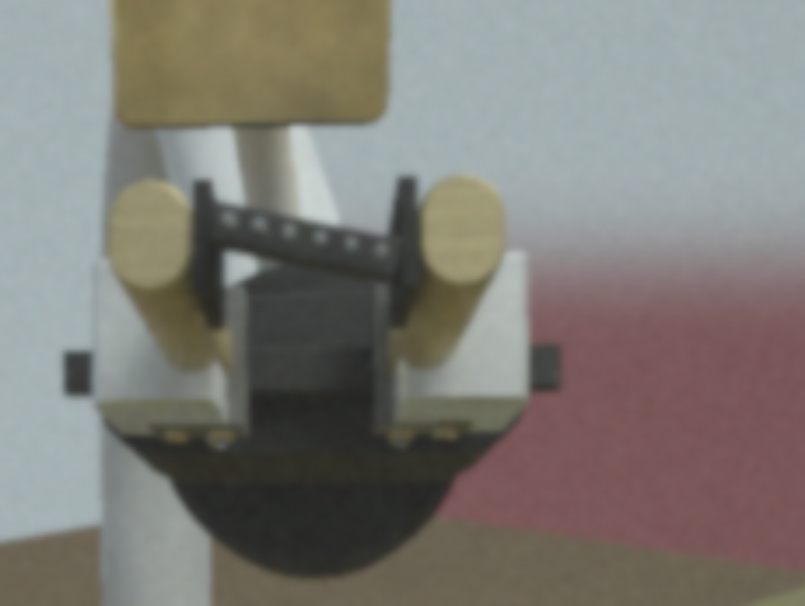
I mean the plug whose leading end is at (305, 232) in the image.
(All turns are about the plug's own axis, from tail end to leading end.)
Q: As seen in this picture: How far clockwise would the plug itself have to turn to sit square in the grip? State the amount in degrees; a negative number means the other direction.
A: -13

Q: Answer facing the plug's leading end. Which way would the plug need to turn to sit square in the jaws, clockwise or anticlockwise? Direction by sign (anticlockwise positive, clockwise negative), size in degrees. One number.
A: 13
